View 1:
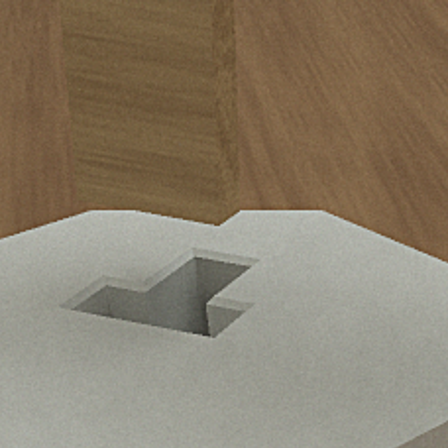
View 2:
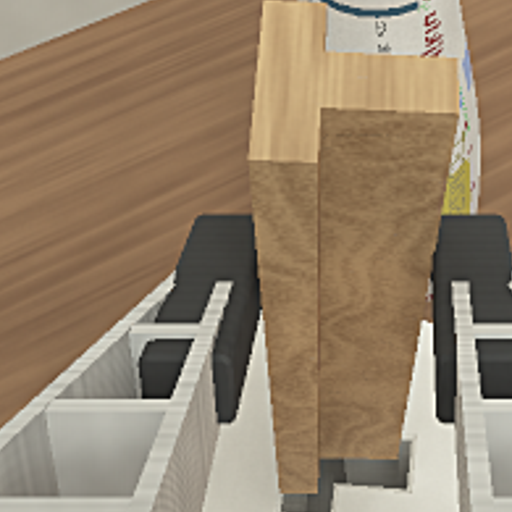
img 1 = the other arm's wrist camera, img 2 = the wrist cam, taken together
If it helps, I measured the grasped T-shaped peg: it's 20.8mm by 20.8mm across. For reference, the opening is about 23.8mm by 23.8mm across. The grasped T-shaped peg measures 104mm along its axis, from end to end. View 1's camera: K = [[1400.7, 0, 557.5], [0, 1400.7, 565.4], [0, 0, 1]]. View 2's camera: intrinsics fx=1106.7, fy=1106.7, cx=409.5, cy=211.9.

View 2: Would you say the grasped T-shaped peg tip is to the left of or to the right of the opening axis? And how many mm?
Left, 1.2 mm
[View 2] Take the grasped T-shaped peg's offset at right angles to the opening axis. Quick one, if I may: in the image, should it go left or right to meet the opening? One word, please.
right
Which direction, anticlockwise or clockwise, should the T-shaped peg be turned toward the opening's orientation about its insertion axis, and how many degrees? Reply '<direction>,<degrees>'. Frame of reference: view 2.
clockwise,5
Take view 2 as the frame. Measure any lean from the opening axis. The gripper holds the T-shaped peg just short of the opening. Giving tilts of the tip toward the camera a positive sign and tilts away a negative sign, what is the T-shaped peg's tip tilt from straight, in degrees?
-4°
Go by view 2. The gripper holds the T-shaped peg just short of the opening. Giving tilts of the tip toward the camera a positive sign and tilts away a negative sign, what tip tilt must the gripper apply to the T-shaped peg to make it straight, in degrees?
+4°
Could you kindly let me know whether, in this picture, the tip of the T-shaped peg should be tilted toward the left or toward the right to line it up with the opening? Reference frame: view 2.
The tip should be tilted toward the right.
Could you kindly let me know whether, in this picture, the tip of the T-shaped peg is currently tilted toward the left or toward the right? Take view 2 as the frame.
The tip is tilted toward the left.
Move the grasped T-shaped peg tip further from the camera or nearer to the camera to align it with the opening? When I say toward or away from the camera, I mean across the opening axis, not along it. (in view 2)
Further
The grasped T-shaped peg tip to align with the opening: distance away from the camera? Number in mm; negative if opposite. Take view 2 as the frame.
2.6
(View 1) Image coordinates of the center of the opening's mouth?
(182, 286)
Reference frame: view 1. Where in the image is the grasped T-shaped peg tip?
(182, 190)
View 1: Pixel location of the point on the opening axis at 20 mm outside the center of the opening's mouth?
(163, 155)
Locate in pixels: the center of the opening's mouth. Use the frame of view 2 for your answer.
(349, 457)
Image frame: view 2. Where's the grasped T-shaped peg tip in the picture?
(340, 438)
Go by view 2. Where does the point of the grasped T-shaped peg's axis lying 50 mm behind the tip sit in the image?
(346, 316)
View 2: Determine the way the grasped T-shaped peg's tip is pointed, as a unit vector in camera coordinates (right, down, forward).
[-0.07, 0.53, 0.85]
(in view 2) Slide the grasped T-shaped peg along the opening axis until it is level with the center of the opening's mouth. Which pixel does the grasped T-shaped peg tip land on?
(344, 470)
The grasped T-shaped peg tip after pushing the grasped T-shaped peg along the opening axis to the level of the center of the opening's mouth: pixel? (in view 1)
(196, 290)
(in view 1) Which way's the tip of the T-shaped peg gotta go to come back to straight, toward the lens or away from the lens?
Away
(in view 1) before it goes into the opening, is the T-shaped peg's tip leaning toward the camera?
yes
